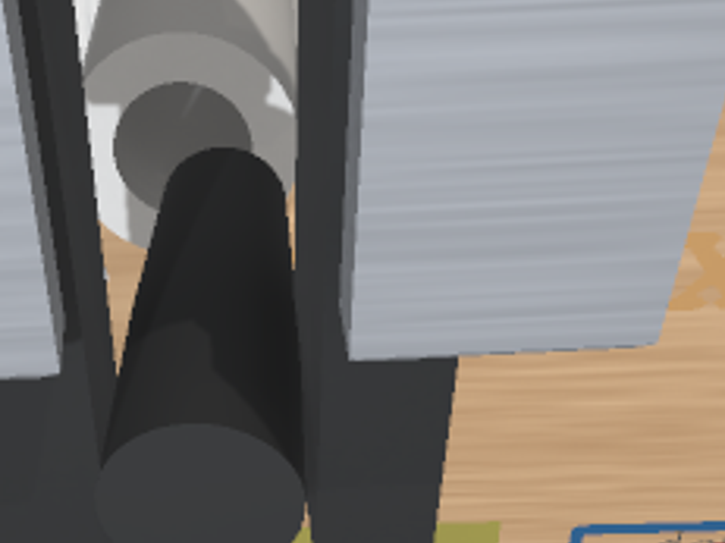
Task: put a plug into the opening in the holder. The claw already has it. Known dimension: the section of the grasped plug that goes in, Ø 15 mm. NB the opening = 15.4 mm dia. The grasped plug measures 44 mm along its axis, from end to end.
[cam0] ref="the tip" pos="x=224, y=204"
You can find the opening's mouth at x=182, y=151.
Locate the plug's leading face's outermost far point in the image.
x=219, y=258
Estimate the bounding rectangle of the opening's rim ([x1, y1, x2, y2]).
[113, 82, 252, 215]
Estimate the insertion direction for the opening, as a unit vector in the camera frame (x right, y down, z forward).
[0.02, -0.68, 0.73]
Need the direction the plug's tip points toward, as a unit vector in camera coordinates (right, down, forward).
[0.04, -0.71, 0.70]
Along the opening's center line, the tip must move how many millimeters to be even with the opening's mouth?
15.3 mm
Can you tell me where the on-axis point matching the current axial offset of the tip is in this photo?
x=176, y=217
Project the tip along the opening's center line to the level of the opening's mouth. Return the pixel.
x=227, y=138
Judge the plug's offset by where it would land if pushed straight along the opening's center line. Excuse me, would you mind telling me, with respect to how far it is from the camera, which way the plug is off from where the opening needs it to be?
Too near the camera
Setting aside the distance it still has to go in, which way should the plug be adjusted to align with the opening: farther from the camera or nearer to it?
Farther
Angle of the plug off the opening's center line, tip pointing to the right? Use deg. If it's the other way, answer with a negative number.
1
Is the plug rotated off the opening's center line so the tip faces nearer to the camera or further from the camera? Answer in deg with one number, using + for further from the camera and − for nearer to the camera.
-3
